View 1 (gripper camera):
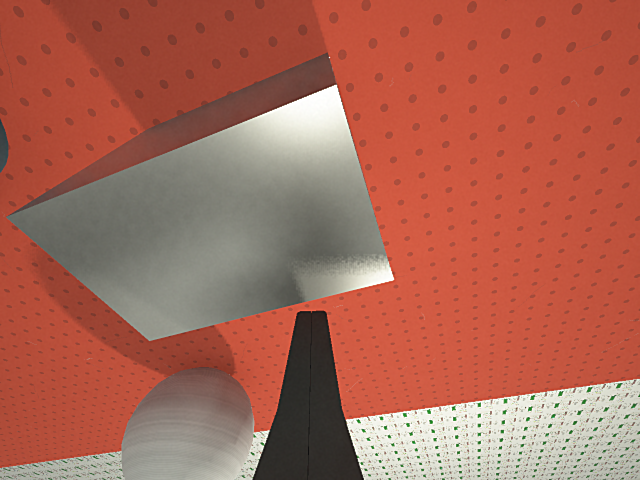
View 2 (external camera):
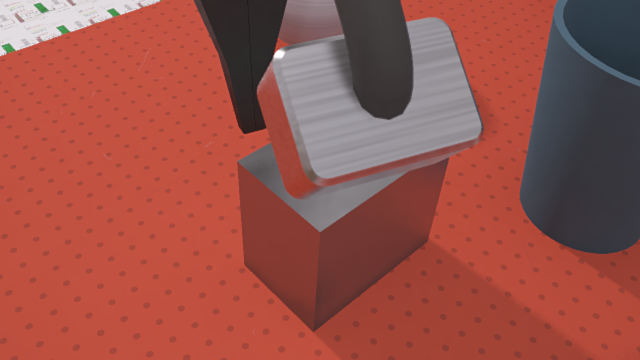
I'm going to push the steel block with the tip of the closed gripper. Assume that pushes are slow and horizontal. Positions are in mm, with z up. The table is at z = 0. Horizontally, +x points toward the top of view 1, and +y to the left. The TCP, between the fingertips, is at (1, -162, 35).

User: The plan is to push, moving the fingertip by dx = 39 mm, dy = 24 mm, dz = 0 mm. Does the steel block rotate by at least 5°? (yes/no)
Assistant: yes
